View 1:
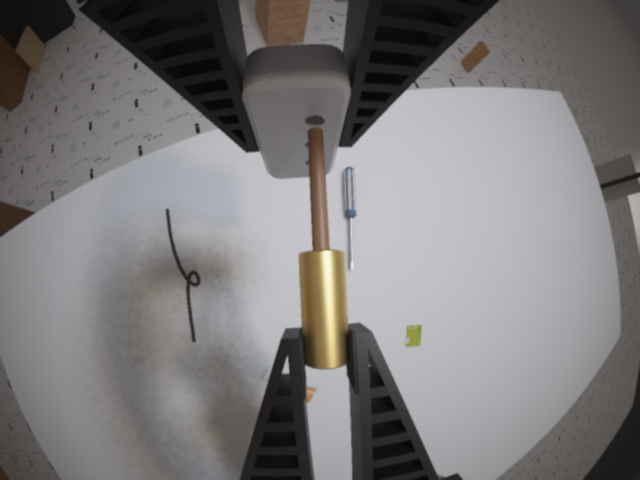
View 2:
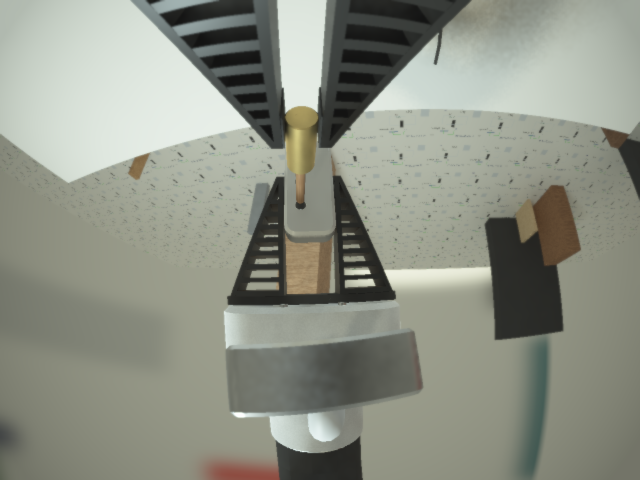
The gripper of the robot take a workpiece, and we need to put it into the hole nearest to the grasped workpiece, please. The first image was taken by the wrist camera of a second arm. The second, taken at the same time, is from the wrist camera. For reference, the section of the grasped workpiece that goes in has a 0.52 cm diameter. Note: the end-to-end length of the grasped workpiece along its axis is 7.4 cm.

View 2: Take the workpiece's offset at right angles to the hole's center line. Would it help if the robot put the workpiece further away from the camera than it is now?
No
